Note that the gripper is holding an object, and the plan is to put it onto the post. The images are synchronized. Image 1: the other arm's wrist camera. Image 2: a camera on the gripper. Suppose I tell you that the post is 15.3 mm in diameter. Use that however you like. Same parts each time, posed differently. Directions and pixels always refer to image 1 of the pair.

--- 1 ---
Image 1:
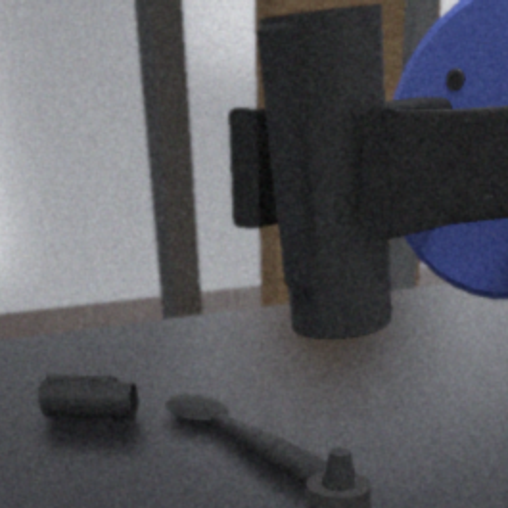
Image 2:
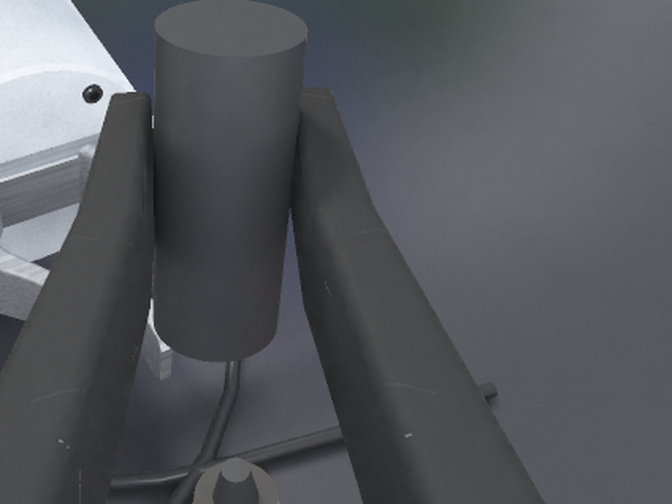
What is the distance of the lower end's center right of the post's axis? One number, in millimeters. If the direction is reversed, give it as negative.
-0.5

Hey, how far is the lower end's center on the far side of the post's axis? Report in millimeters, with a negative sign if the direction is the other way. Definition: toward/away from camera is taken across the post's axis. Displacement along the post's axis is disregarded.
-6.8

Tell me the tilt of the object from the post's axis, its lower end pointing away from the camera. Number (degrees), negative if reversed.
4
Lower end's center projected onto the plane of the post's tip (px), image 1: (337, 464)

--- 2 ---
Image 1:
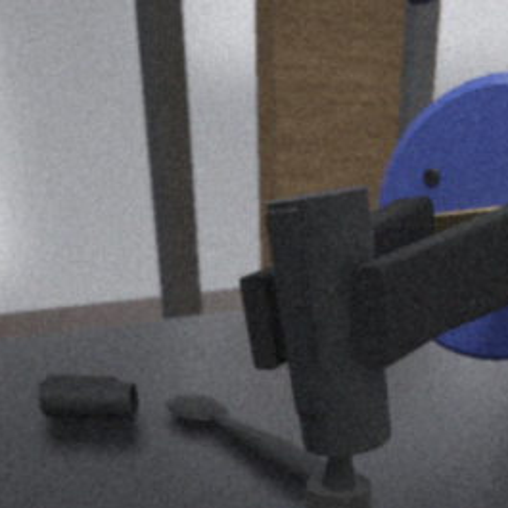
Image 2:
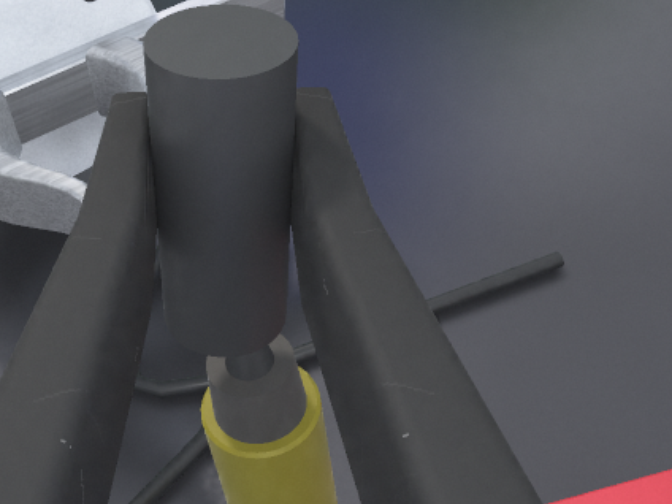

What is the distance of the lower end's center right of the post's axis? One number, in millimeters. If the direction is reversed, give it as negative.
1.4

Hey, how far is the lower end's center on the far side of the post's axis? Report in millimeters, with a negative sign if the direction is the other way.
-1.8

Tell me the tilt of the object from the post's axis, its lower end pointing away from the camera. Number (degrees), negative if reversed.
-2
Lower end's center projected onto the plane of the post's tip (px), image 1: (346, 455)

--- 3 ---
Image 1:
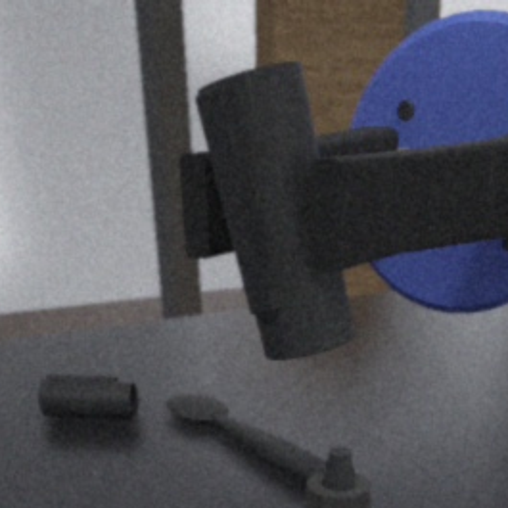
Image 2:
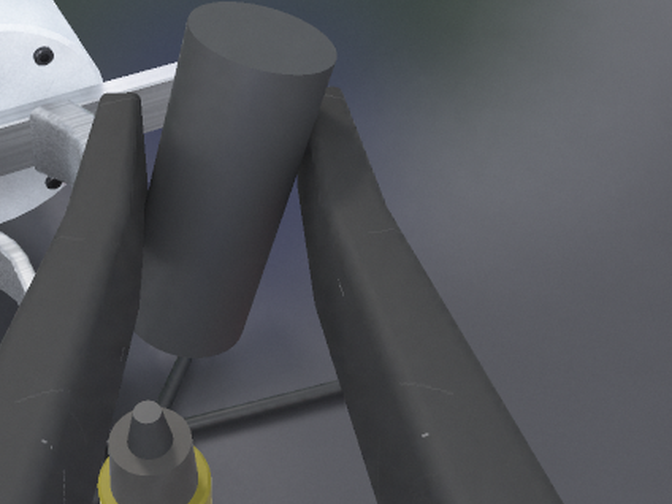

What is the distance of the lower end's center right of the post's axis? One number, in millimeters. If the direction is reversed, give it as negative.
-6.4

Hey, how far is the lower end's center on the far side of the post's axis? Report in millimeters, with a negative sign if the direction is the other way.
2.0

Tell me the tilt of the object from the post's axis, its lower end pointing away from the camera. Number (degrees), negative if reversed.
-4
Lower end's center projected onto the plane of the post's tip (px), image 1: (309, 447)

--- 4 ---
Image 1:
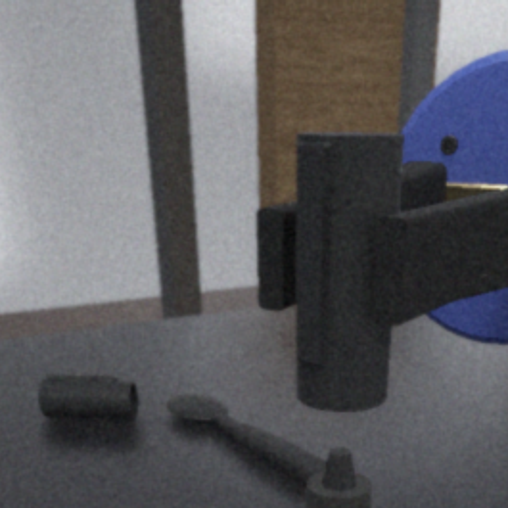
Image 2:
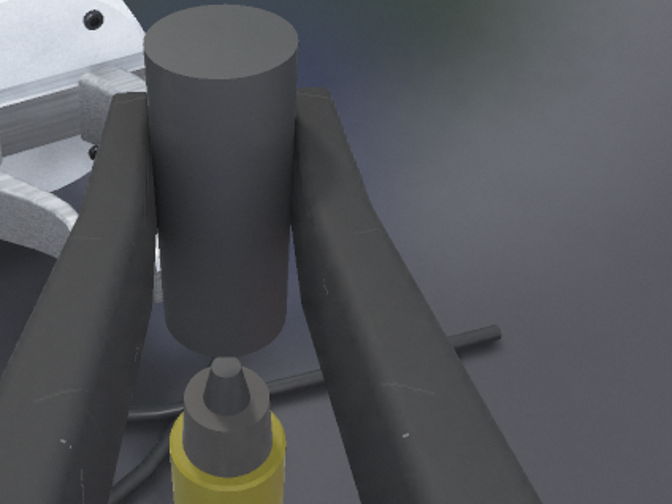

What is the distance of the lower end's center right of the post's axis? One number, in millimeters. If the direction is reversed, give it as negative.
-0.1

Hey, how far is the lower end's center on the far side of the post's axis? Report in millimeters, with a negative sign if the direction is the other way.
-0.3

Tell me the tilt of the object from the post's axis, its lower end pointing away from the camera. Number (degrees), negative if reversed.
0
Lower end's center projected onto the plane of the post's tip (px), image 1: (339, 451)

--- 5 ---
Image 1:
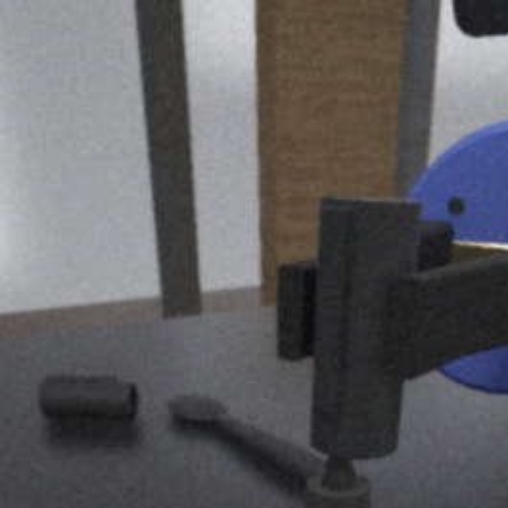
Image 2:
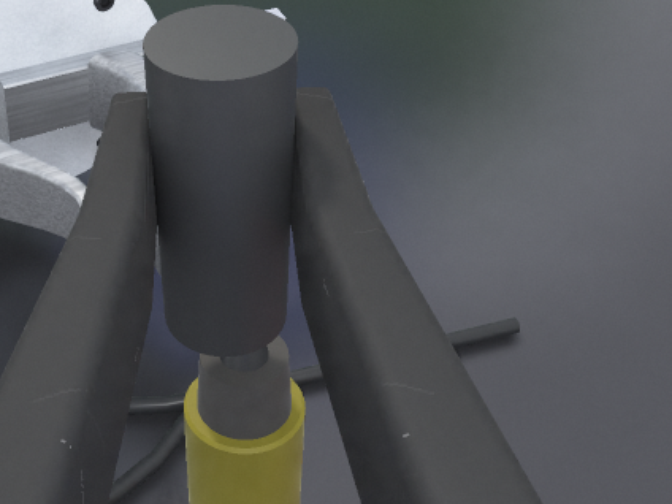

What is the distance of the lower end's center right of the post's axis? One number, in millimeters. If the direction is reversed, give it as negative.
2.7

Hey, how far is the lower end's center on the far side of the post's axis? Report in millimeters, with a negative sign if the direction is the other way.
-0.8

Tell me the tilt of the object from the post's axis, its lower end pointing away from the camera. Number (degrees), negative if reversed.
-3
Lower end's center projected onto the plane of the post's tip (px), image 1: (353, 453)

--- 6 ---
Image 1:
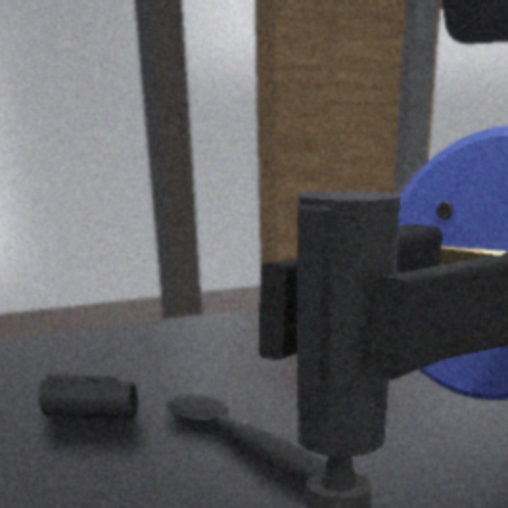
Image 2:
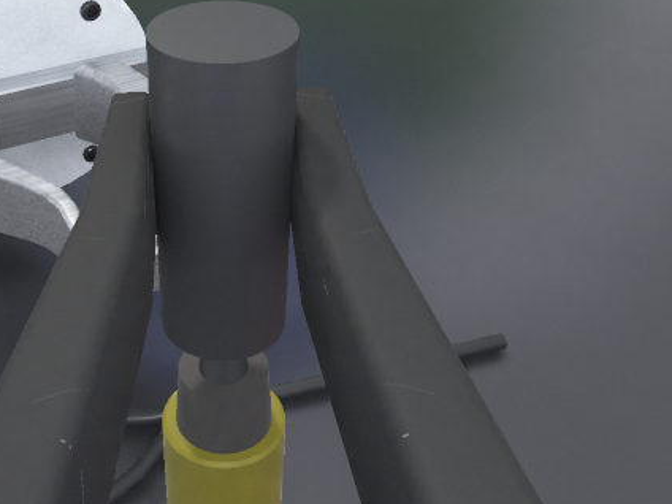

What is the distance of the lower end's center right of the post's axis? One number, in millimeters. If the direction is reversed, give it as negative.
0.0

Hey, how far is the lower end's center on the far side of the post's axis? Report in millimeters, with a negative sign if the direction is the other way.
0.0

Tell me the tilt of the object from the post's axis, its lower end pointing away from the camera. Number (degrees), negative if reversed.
0
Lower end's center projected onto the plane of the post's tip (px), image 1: (340, 451)
